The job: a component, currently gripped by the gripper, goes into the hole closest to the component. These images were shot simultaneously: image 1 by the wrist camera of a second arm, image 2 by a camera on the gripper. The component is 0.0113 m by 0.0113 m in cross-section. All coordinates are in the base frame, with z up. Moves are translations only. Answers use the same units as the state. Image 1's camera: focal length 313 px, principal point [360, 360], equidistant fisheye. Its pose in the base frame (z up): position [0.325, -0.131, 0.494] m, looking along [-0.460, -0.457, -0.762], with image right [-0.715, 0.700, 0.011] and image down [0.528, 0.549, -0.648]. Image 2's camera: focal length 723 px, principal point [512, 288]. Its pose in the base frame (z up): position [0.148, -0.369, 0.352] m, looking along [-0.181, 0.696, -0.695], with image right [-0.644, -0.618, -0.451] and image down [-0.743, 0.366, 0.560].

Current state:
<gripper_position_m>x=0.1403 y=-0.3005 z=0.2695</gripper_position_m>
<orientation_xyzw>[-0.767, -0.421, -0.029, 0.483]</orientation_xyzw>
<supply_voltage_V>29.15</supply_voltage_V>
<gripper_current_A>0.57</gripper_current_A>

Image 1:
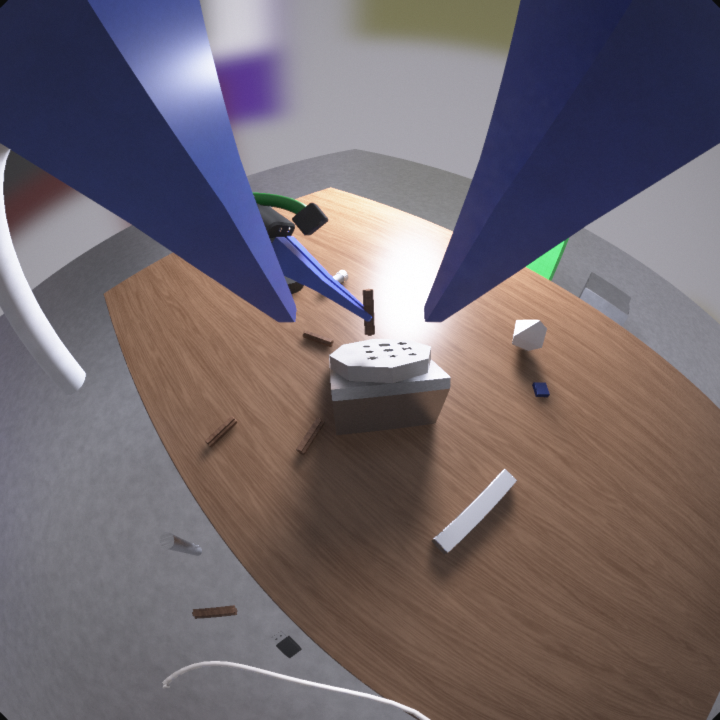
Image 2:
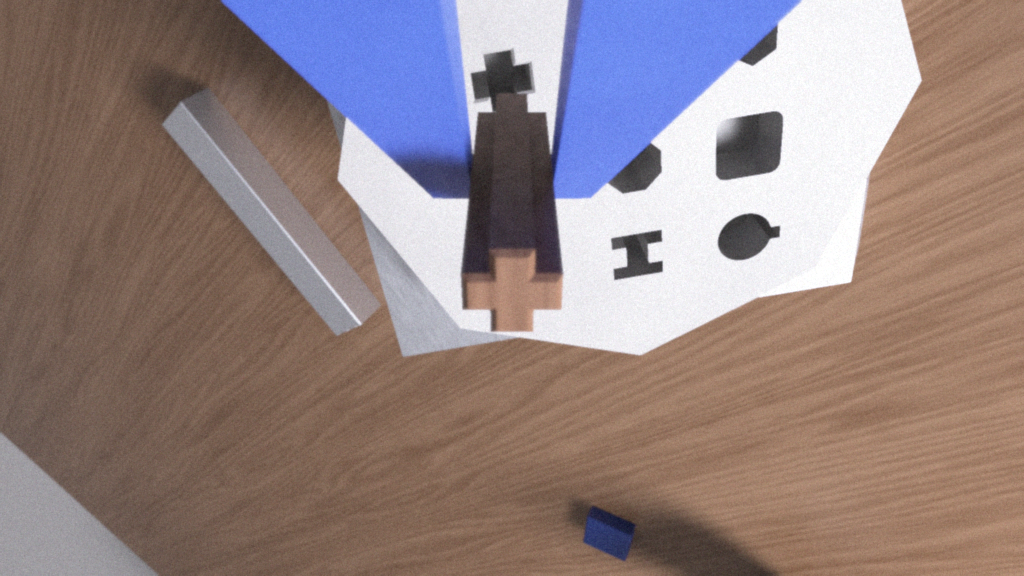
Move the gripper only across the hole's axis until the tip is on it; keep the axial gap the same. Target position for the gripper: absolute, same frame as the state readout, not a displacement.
x=0.1388 y=-0.2995 z=0.2694
